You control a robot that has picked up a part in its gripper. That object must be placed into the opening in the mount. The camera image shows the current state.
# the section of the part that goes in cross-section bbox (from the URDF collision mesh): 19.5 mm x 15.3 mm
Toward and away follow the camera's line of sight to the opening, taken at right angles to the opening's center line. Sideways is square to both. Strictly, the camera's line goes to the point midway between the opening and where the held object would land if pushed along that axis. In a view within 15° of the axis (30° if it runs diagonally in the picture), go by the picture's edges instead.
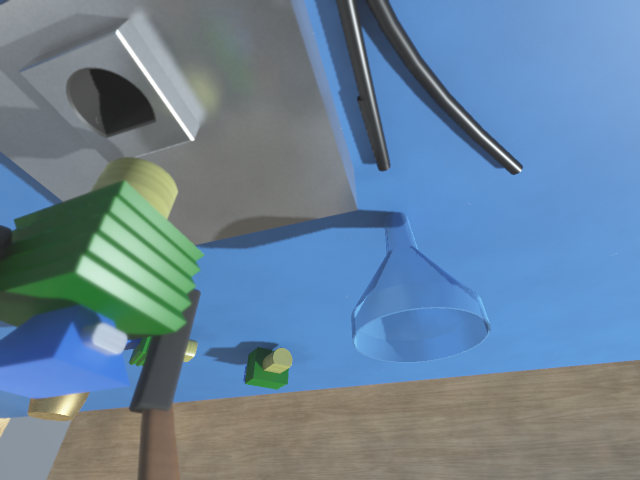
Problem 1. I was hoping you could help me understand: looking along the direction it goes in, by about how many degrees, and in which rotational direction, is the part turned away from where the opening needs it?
3° counterclockwise
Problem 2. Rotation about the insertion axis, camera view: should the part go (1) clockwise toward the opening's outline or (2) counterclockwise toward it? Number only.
1
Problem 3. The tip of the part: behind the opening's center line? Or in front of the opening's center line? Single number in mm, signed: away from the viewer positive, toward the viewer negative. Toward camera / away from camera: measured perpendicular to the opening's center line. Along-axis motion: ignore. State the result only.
8.2
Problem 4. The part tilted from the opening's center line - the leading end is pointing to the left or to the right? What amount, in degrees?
0 deg
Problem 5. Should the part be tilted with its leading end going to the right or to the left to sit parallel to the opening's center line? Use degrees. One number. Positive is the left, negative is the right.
0
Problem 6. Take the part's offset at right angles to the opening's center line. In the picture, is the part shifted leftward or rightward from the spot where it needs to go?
It's shifted rightward.
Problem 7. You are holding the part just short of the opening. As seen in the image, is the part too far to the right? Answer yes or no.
Yes
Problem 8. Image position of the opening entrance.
(112, 109)
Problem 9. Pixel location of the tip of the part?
(143, 183)
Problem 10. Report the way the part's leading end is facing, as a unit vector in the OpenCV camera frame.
[0.00, -0.77, 0.64]
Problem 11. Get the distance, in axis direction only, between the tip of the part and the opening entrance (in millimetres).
11.3 mm
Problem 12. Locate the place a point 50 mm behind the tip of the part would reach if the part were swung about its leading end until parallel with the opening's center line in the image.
(54, 358)
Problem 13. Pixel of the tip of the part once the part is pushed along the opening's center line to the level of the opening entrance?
(155, 159)
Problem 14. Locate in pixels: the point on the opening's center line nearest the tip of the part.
(94, 132)
